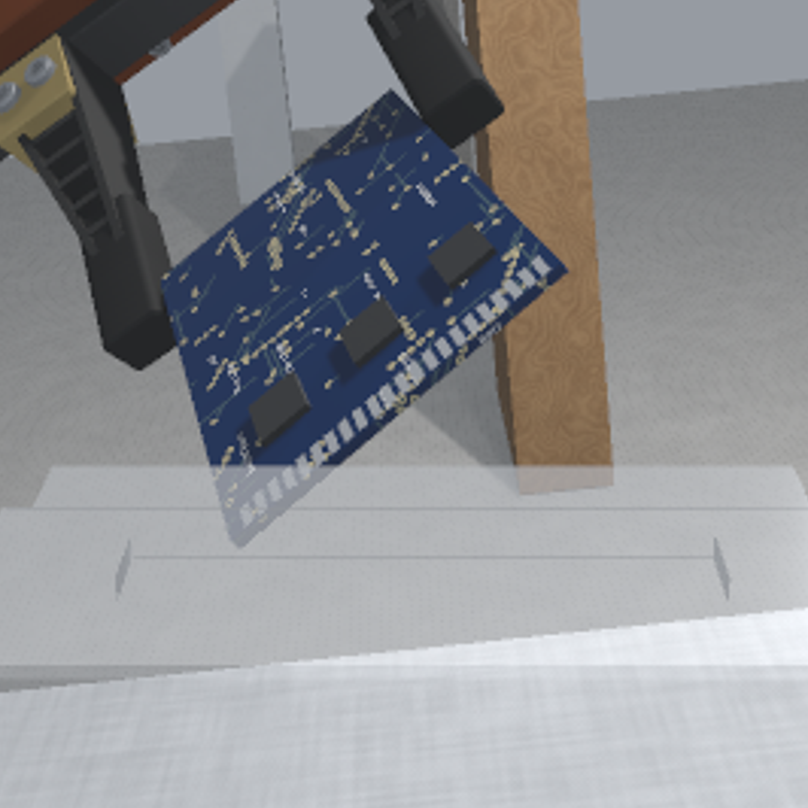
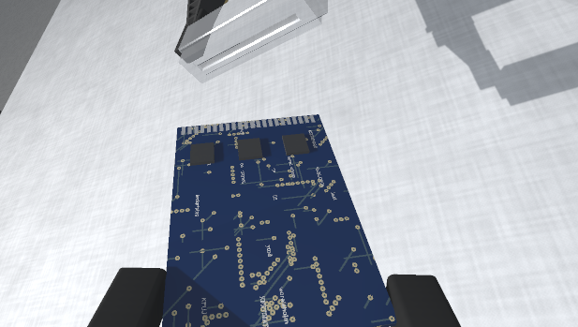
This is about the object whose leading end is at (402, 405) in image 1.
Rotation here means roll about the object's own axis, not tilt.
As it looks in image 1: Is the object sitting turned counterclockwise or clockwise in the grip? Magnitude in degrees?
Clockwise, 0.3 degrees
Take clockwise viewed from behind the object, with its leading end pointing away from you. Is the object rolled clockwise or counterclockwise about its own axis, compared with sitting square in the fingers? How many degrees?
Counterclockwise, 0.3 degrees
